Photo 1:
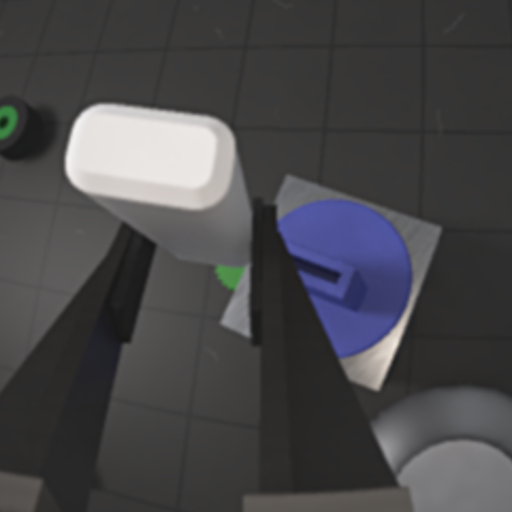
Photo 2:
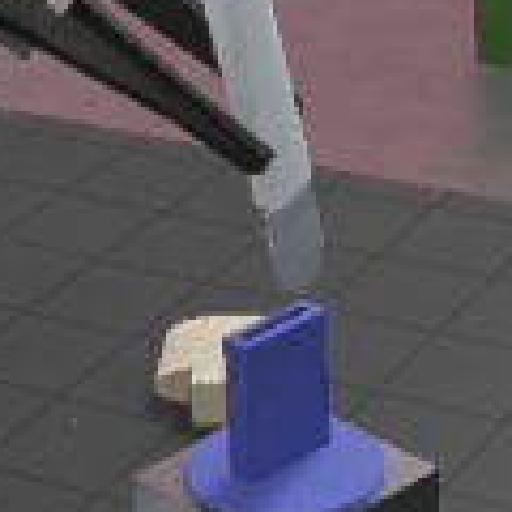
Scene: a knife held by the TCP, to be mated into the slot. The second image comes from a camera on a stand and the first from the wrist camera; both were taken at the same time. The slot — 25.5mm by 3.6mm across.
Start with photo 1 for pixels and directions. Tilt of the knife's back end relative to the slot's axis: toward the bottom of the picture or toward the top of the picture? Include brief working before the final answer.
Tip at [226, 257]
50 mm back along its center line: [206, 231]
If it were straight, that would be at [156, 213]
The difference has a component of 18.3 px toward the bottom of the picture
At about 4.49 px/mm, that's 18.3 / 4.49 = 4.1 mm
Its back end leans asin(4.1 / 50) = 5° that way, so its tip points toward the top of the picture
=> down
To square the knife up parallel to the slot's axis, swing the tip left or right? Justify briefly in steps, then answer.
Tip at [226, 257]
50 mm back along its center line: [206, 231]
If it were straight, that would be at [156, 213]
The difference has a component of 48.5 px right
At about 4.29 px/mm, that's 48.5 / 4.29 = 11.3 mm
Its back end leans asin(11.3 / 50) = 13° that way, so its tip points left
=> right
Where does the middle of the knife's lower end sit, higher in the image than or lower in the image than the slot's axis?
higher
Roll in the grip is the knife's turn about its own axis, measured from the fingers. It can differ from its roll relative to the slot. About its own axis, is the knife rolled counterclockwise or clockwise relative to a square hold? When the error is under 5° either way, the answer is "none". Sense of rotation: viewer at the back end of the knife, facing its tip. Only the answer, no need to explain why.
clockwise
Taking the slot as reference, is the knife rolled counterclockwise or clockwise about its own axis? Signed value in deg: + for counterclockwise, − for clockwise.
+16
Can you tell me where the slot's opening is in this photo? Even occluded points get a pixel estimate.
[298, 263]
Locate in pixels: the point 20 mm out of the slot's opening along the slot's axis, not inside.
[283, 249]
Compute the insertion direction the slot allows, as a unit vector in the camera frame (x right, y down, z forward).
[0.22, 0.42, 0.88]
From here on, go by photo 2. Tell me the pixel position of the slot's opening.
[274, 322]
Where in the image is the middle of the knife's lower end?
[307, 284]
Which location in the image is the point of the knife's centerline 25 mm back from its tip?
[290, 216]
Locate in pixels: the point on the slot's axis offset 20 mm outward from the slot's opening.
[271, 260]
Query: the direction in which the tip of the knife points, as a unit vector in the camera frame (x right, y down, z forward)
[0.18, 0.80, 0.57]
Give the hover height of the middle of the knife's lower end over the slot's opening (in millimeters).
2.6
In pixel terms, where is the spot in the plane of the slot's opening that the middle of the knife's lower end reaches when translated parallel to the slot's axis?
[307, 292]
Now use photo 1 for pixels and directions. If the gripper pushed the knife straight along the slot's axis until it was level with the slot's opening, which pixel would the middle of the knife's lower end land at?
[229, 259]
